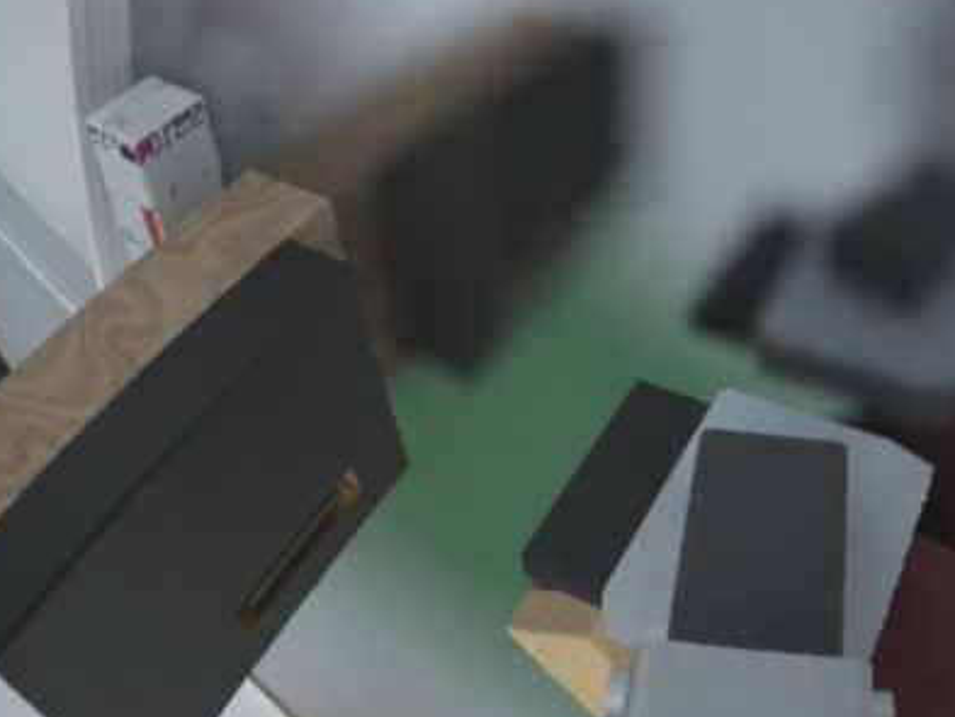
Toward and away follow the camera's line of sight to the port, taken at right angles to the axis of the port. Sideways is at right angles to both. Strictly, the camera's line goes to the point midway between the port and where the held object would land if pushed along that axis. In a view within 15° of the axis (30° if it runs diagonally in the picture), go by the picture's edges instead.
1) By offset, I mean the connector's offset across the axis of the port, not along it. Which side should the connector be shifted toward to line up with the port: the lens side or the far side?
the far side
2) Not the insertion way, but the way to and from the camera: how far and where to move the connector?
17 mm farther from the camera
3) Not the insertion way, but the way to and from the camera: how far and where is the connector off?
17 mm too close to the camera
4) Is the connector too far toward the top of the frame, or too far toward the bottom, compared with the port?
Too far toward the top
